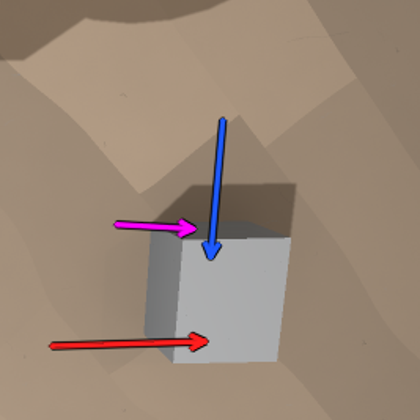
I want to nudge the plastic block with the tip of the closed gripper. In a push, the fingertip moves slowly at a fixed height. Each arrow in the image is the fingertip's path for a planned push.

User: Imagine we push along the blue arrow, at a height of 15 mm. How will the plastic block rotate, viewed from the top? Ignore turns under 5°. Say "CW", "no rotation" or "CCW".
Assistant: no rotation
